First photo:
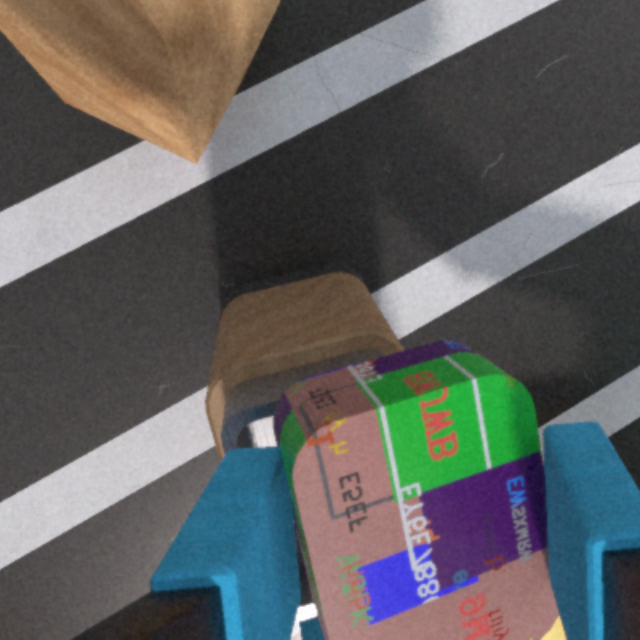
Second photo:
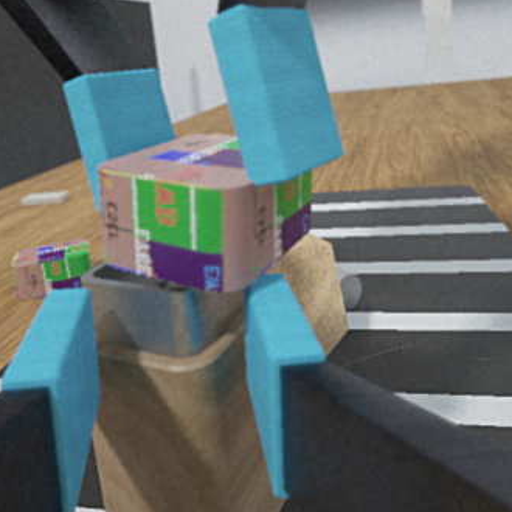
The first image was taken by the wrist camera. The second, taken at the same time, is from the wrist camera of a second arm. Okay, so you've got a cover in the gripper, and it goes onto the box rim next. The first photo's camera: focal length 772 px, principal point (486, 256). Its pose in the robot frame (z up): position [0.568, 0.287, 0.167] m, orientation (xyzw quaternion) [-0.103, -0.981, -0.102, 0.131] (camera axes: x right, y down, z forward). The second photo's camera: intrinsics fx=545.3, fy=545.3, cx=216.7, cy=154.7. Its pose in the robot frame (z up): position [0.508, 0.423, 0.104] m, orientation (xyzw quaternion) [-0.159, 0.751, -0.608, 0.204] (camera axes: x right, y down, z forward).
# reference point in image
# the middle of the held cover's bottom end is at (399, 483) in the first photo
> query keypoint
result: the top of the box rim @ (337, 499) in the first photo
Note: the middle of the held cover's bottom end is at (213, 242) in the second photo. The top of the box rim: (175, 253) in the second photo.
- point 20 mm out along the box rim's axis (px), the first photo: (353, 582)
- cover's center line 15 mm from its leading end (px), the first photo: (434, 534)
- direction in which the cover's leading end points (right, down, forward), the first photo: [-0.38, -0.14, 0.91]
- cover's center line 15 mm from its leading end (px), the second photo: (212, 166)
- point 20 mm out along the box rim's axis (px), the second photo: (162, 154)
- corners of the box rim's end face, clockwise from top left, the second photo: (71, 280), (169, 224), (265, 230), (184, 295)
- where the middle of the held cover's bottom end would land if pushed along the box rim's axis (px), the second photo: (215, 255)
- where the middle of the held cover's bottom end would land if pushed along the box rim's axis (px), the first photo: (396, 474)
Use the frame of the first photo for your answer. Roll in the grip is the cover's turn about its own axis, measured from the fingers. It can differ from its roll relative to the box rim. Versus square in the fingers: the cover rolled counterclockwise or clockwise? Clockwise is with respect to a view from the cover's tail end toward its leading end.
counterclockwise
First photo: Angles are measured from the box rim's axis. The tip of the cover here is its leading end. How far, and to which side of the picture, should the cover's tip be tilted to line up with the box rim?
6° to the right
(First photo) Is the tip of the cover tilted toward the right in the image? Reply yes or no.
no
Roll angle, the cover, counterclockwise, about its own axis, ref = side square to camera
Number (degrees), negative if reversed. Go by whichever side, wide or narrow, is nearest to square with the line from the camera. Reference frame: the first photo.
-20
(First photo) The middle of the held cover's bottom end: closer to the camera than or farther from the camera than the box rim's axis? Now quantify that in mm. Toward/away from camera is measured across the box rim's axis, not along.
closer, 0.6 mm
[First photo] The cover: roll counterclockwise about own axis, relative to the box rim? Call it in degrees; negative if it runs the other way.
-2
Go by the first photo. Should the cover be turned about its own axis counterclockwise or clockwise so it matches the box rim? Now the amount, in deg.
counterclockwise, 2°
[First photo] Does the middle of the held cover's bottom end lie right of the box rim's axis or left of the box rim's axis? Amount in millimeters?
right, 8.6 mm
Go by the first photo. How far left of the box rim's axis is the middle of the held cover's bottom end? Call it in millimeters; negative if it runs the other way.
-8.6
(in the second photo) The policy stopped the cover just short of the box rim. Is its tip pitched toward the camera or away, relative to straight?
Its tip is pitched away from the camera.
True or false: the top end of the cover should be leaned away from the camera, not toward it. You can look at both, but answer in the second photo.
True
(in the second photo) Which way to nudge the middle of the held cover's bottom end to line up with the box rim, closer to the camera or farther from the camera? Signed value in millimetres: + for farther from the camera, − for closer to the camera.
4.0
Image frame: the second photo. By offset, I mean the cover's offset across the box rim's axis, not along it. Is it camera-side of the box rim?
Yes.
